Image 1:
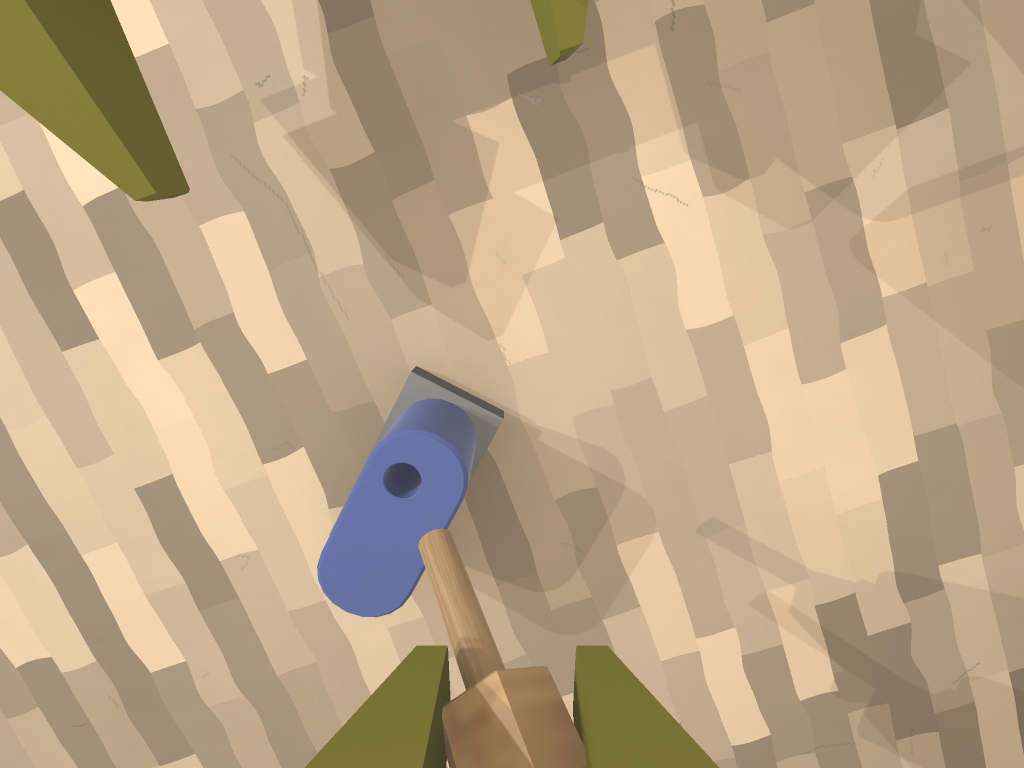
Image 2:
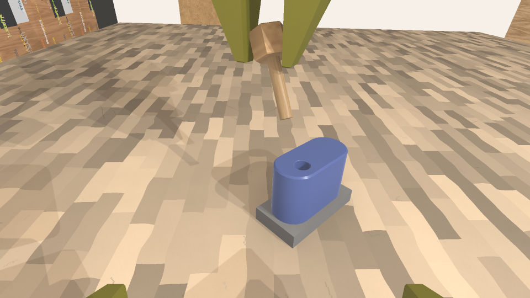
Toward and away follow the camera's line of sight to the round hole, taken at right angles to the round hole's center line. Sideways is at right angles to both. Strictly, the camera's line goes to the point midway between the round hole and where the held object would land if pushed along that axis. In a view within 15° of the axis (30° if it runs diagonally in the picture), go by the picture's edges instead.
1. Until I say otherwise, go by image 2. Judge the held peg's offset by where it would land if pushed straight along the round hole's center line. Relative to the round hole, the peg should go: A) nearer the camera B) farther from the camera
A
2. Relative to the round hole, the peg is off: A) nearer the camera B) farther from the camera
B
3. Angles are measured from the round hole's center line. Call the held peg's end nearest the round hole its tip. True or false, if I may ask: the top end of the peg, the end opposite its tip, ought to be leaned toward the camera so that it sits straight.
True
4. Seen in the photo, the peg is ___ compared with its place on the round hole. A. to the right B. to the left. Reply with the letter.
B
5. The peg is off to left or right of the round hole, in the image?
Left
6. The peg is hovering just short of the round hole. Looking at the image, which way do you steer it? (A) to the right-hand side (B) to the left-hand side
A
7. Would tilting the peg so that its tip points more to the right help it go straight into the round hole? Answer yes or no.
no
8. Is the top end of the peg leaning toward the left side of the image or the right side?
Left side
